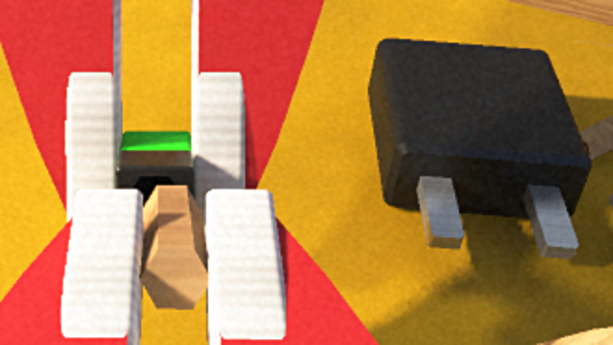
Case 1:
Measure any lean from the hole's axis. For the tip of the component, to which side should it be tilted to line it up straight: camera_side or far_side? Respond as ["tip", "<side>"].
["tip", "camera_side"]
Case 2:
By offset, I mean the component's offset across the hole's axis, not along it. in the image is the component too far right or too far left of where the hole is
too far right
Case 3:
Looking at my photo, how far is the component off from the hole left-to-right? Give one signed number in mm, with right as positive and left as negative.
+2.3 mm
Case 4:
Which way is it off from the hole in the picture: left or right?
Right
